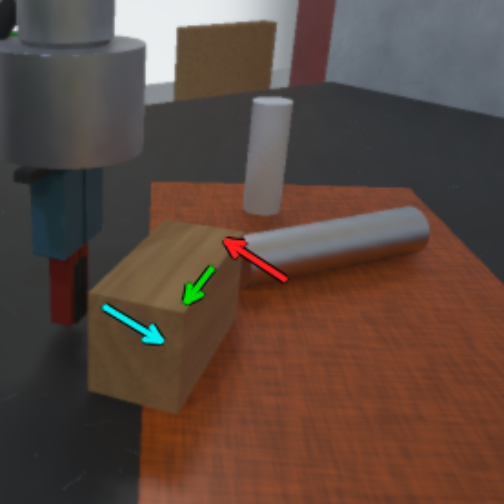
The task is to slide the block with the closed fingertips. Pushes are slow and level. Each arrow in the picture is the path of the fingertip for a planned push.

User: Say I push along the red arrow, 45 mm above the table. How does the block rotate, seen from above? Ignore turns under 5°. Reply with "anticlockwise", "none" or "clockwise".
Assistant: anticlockwise
